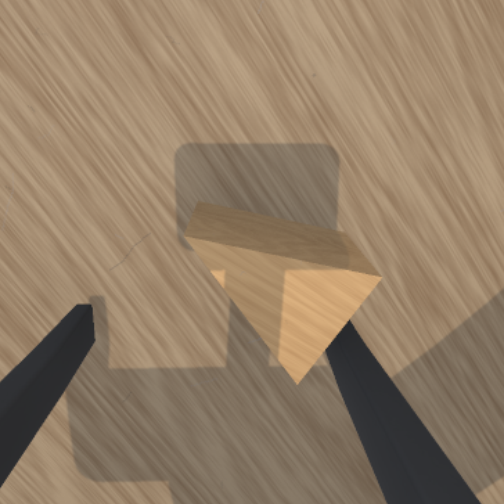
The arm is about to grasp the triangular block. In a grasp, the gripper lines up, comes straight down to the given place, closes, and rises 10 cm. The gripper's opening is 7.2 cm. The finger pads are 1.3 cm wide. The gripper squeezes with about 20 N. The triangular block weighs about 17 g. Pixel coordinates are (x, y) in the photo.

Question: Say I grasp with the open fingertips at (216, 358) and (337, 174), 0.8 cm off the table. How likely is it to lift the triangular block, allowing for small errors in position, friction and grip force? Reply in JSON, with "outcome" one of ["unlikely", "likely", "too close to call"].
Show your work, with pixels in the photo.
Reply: Way in: clear.
The fingers overlap it by 2.7 cm from their tips.
Width at the pads: 2.8 cm
Once gripped, the pads press on it about 20° from head-on.
Weight: about 17 g
Center of mass: (281, 272), 0.1 cm horizontally from the middle of where it's gripped
The pads can hold that.
Answer: {"outcome": "likely"}
